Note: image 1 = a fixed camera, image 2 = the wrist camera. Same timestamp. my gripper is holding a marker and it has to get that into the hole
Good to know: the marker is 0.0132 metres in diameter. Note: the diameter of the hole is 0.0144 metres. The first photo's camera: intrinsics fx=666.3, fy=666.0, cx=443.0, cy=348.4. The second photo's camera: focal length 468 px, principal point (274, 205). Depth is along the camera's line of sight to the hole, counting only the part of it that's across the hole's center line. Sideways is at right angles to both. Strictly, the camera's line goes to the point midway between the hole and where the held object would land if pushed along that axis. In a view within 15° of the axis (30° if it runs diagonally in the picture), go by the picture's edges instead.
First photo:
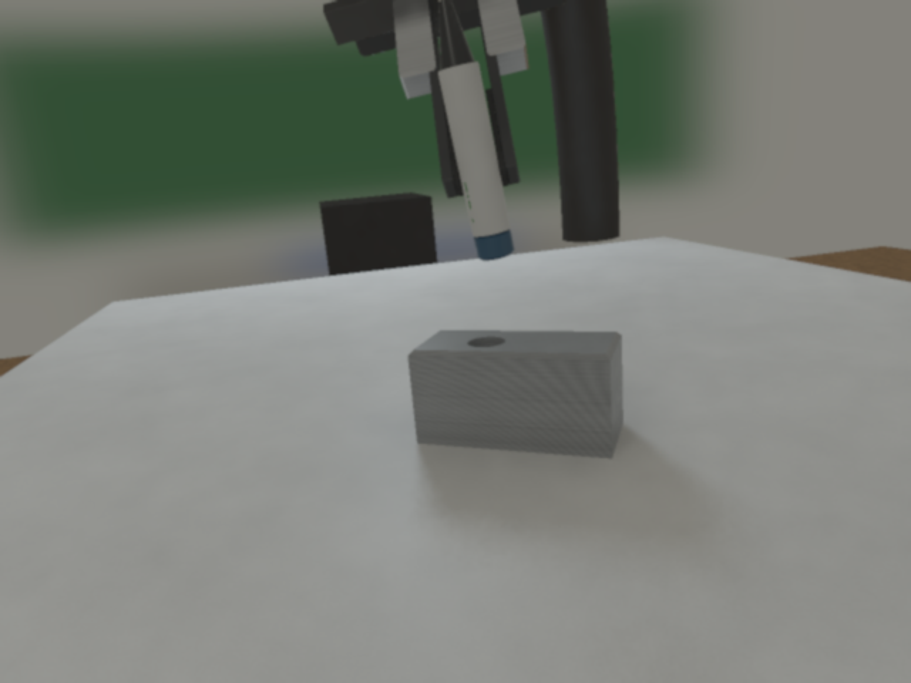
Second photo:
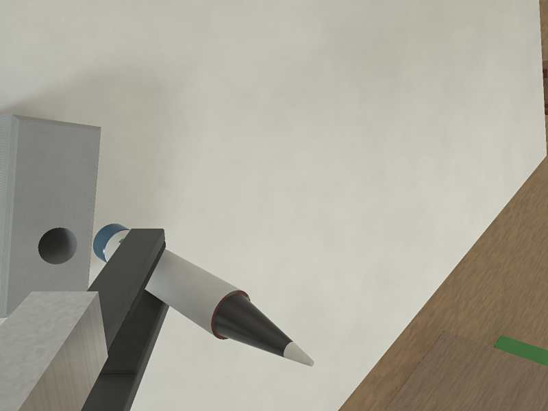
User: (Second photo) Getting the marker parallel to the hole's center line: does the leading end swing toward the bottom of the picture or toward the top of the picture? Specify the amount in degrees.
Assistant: 3 deg down
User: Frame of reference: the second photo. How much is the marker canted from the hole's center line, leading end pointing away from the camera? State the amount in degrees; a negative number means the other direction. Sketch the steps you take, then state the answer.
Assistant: If it were straight, the marker would be seen about 26° from end-on
It's seen about 34° from end-on
Its tail end leans 34 - 26 = 8° further from the camera, so its leading end points nearer to the camera
Answer: -8
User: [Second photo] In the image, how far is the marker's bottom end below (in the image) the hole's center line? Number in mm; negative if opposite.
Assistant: -9.8
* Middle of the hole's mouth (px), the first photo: (486, 341)
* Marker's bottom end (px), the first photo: (496, 256)
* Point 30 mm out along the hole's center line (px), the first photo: (480, 262)
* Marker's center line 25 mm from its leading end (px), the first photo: (482, 184)
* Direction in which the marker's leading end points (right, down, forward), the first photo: [0.22, 0.93, 0.31]
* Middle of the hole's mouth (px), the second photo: (58, 246)
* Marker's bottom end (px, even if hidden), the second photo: (110, 241)
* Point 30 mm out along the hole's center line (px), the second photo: (88, 263)
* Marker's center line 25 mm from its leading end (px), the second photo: (150, 265)
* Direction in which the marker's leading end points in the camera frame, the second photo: [-0.72, -0.25, 0.65]
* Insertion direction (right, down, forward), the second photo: [-0.67, -0.13, 0.73]
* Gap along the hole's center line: 33.0 mm
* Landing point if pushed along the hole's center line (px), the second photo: (75, 225)
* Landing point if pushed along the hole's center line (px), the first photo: (502, 346)
